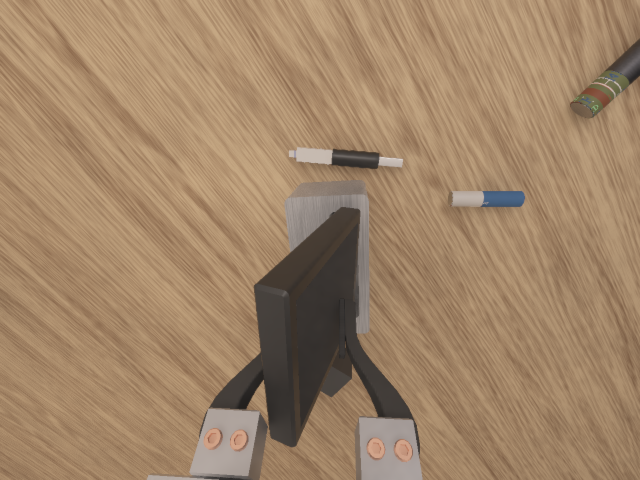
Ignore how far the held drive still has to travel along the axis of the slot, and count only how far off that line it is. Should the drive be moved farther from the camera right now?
Yes
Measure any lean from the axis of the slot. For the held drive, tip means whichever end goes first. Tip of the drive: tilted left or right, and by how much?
Right by 16°
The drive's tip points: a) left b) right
b
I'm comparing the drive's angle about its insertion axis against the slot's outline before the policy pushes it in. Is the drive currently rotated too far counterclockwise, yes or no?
No.
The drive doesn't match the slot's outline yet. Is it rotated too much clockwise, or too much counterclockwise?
It's rotated too much clockwise.
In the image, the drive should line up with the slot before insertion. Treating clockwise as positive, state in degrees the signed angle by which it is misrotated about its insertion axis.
+5°
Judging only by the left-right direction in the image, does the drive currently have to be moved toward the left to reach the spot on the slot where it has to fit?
Yes
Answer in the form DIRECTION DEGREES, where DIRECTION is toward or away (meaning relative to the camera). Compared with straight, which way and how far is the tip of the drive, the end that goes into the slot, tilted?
toward 2
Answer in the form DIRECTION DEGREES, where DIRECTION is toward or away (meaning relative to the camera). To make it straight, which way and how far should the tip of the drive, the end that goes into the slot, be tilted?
away 2
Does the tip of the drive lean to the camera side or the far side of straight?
It leans to the camera side, by 2°.
